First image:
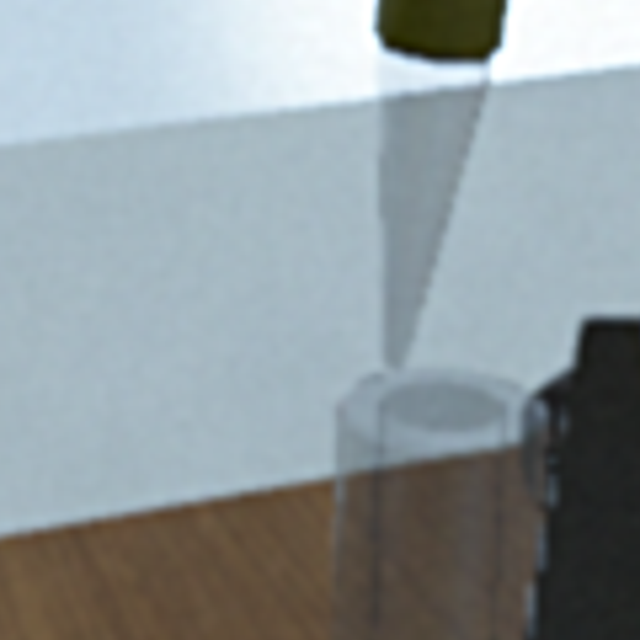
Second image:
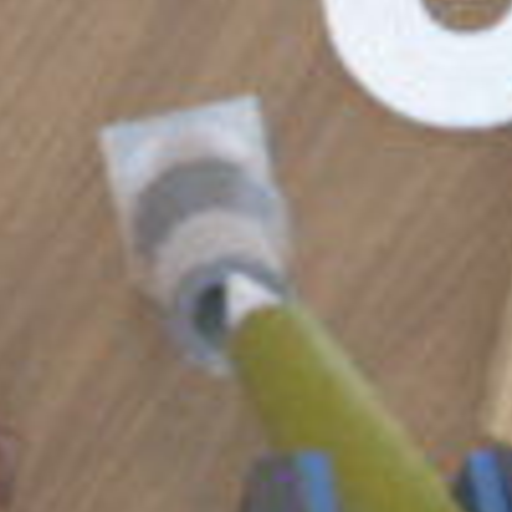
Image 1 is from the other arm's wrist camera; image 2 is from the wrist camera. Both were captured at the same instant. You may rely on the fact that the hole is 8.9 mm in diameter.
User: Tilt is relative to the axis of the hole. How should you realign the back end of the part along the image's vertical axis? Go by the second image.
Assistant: Tilt it up

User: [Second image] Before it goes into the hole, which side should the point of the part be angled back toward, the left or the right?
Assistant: It should be angled back toward the right.

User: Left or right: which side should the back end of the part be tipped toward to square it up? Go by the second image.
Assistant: Left

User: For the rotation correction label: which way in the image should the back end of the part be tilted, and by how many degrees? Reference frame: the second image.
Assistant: Left, 5°

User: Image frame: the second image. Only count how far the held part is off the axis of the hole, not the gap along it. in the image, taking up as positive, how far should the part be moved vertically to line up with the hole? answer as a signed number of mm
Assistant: -4.6 mm

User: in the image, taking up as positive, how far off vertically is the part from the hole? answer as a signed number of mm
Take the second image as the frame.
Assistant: +4.6 mm

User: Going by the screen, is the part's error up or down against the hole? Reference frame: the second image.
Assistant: The error is up on the screen.
